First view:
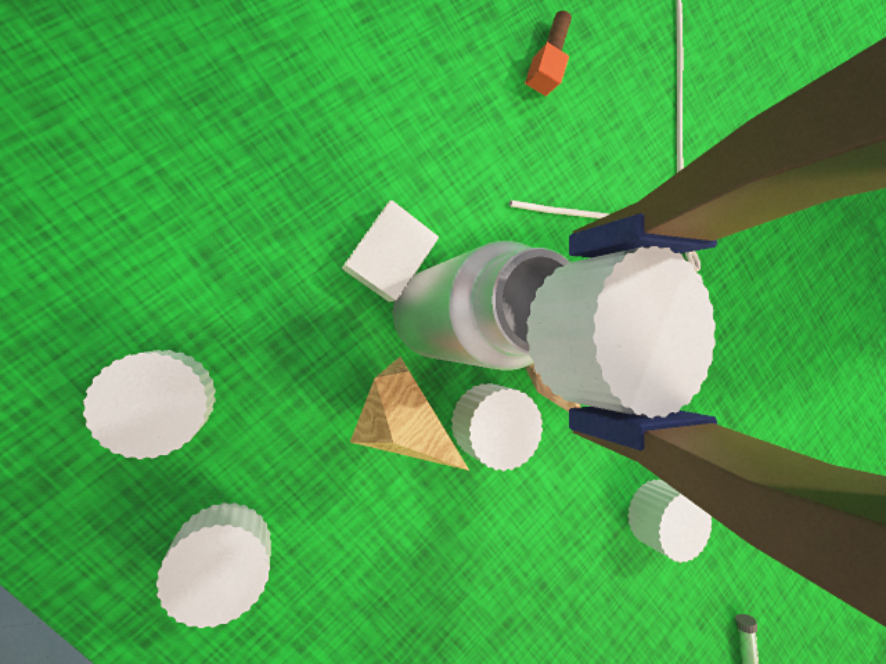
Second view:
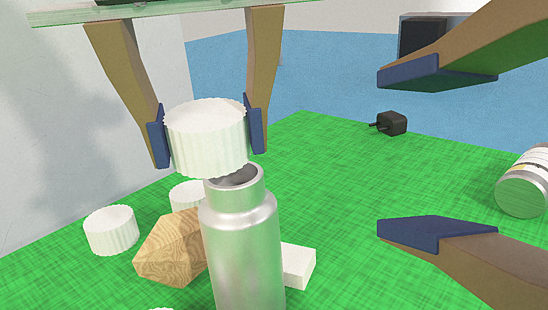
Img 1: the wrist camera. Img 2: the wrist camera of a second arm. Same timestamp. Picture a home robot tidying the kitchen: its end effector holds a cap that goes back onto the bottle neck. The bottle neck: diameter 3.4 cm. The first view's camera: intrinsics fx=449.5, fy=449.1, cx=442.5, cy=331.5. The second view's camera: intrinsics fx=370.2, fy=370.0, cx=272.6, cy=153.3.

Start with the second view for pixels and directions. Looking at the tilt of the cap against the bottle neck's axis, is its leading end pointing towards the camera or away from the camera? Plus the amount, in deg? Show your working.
Leading end at (212, 156)
20 mm back along its center line: (206, 122)
If it were straight, that would be at (206, 120)
The difference has a component of 1.3 px towards the camera
At about 0.69 px/mm, that's 1.3 / 0.69 = 1.9 mm
Its rear end leans asin(1.9 / 20) = 5° that way, so its leading end points away from the camera
=> away, 5°
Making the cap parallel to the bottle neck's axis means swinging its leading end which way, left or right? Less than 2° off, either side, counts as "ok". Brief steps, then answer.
Leading end at (212, 156)
20 mm back along its center line: (206, 122)
If it were straight, that would be at (206, 120)
The difference has a component of 0.3 px right
At about 2.05 px/mm, that's 0.3 / 2.05 = 0.1 mm
Its rear end leans asin(0.1 / 20) = 0° that way
=> ok
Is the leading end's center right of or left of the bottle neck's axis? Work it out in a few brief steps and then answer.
Leading end at (212, 156), bottle neck at (232, 173)
Gap along the axis ≈ 14.4 mm
Pushed straight on, it lands at (216, 180)
Its miss has a component of 17.7 px left
Scale that way ≈ 1.85 px/mm
Offset = 17.7 / 1.85 = 9.6 mm
=> left
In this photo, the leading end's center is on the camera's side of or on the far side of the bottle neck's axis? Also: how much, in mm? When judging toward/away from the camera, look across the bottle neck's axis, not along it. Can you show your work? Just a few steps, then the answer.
The second view: leading end at (212, 156), bottle neck at (232, 173)
The first view: leading end at (585, 332), bottle neck at (542, 301)
Let g be the gap along the axis, d the offset away from the second view's camera, and s the offset to the right in the second view
s ≈ -9.6 mm
In the second view it looks 10.2 mm out along the axis: 0.88 g + 0.47 d + 0.01 s = 10.2
In the first view it looks 11.0 mm out along the axis: 0.54 g - 0.84 d + 0.1 s = 11.0
Solving: g = 14.4 mm, d = -5.0 mm
=> camera's side, 5.0 mm
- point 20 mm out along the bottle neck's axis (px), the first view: (583, 296)
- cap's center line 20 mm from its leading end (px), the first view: (643, 331)
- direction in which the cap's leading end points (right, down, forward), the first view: [-0.42, 0.01, 0.91]
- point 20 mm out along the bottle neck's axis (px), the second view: (228, 140)
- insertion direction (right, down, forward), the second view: [0.08, 0.90, 0.44]
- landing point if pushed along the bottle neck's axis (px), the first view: (556, 332)
